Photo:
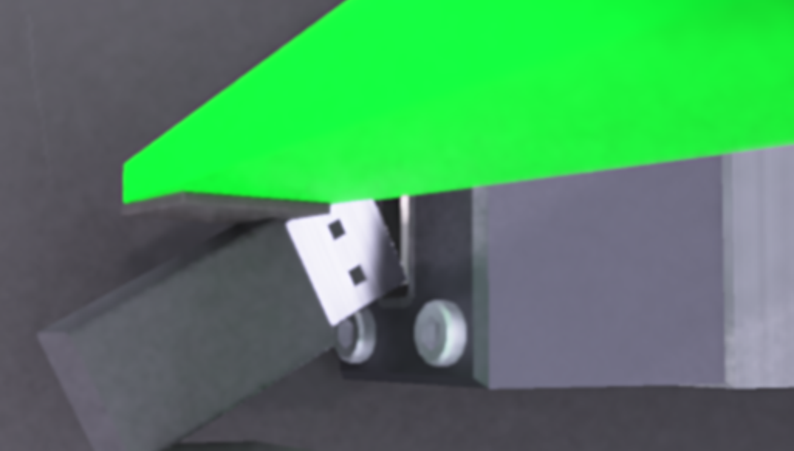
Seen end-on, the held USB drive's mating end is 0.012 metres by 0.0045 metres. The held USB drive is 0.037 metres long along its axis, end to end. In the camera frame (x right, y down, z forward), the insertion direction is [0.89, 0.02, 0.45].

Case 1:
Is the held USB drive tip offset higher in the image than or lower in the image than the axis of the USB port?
higher
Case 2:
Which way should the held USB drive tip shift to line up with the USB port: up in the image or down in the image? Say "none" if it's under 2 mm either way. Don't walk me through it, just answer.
none
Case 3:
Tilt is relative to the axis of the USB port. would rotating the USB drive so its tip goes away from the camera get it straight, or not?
no
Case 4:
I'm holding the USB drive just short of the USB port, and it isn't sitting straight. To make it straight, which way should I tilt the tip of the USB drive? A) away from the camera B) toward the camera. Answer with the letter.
B
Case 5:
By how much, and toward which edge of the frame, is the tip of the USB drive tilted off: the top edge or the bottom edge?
28° toward the top edge
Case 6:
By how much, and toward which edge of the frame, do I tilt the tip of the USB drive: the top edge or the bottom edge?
28° toward the bottom edge
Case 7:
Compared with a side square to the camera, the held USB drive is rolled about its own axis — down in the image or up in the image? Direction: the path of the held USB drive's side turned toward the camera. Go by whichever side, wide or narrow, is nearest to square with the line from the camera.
down
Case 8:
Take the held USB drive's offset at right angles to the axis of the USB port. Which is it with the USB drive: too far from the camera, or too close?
Too close to the camera, 2.3 mm.
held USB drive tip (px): (375, 230)
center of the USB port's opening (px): (394, 239)
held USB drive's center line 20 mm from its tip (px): (227, 316)
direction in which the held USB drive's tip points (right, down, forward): [0.79, -0.45, 0.42]
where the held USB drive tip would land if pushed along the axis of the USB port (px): (406, 231)
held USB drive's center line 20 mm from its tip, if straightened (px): (206, 222)
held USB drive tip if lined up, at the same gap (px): (363, 238)
